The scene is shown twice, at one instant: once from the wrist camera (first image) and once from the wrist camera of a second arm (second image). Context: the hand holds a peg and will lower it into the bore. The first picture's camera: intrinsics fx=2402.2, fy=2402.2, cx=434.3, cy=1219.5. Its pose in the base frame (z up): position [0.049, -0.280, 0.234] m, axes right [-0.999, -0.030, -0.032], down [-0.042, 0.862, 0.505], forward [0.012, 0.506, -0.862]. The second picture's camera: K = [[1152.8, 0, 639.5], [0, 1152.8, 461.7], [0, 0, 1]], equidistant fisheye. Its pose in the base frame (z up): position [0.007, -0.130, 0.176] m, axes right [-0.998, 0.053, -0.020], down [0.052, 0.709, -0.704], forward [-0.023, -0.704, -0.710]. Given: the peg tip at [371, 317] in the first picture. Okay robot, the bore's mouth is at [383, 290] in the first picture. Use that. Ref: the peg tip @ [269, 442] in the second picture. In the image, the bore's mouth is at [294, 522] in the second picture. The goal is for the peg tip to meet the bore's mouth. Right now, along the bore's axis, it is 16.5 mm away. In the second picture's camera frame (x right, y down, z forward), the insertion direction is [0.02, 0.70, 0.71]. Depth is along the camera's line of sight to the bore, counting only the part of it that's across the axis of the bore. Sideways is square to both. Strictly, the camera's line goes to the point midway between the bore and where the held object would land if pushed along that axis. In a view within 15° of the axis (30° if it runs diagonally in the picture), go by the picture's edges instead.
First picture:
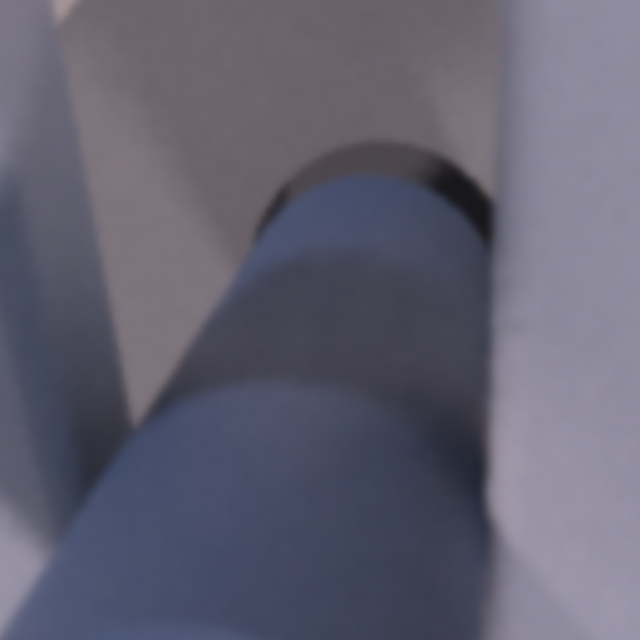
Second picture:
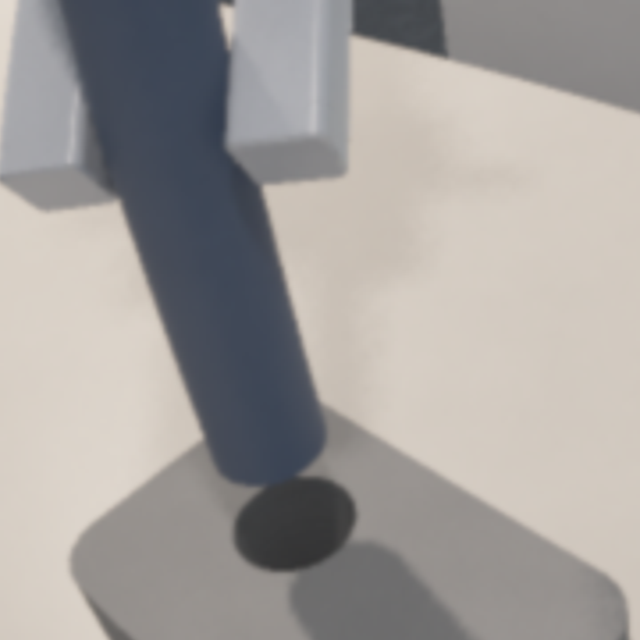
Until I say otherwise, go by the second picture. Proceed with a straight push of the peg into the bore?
Yes. It's lined up and straight, so slide it straight in.
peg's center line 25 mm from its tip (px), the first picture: [345, 394]
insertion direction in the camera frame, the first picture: [0.03, -0.51, 0.86]
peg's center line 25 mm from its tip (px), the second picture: [225, 308]
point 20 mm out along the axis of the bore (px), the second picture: [262, 429]
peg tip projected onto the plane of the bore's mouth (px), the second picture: [295, 518]
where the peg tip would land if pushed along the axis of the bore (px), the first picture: [383, 276]
